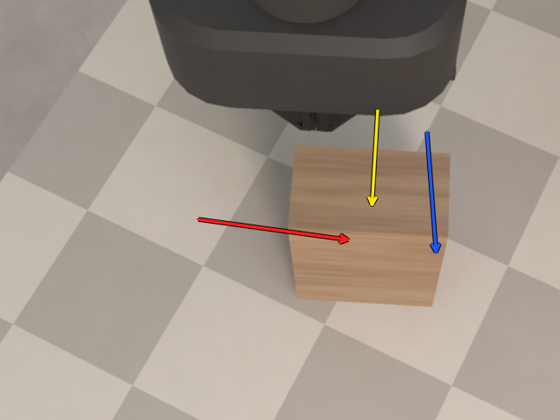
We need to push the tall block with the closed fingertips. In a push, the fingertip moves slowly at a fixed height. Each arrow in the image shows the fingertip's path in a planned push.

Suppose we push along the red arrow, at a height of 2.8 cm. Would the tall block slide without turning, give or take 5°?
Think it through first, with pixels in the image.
The push goes from (199, 219) to (347, 239).
In the image, it goes mostly right.
The center of mass is at (368, 231). Projected to the push's height, it's at (367, 242).
The push's line passes through the center of mass.
Pushing right, through the center of mass, slides it with almost no turn.
Answer: Yes
